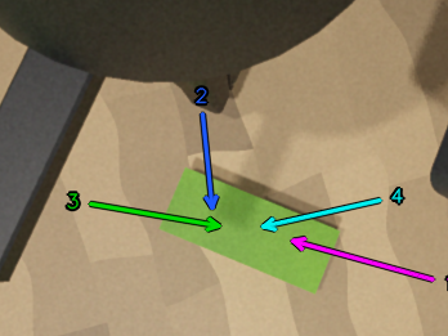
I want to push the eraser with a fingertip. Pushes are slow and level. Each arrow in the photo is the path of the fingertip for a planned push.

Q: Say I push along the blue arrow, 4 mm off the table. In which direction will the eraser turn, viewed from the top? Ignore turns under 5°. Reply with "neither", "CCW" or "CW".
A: CCW
